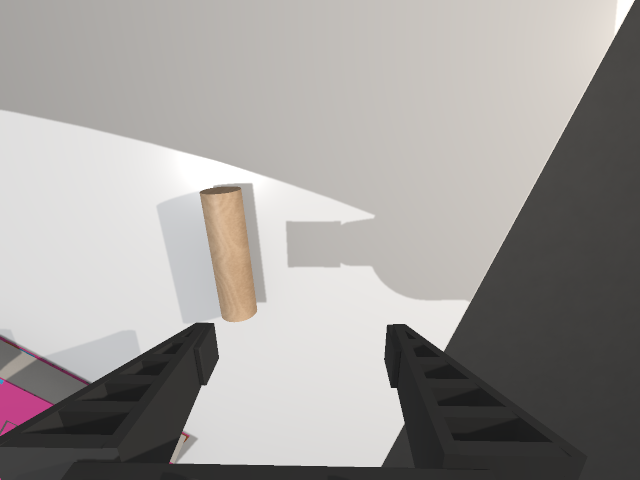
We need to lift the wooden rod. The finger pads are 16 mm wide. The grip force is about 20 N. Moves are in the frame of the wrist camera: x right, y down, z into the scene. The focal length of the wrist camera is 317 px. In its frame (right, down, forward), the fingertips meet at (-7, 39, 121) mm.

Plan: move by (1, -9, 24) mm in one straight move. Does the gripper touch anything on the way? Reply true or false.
false

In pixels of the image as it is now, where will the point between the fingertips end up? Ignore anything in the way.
(305, 305)

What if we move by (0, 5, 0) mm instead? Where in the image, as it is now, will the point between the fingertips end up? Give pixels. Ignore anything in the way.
(300, 354)

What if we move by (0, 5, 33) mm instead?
(304, 329)

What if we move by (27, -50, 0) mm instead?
(371, 209)

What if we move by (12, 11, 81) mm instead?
(326, 318)

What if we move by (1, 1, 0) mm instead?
(304, 343)

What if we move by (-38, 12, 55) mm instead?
(237, 330)

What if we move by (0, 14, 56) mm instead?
(306, 335)

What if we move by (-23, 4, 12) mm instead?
(248, 340)
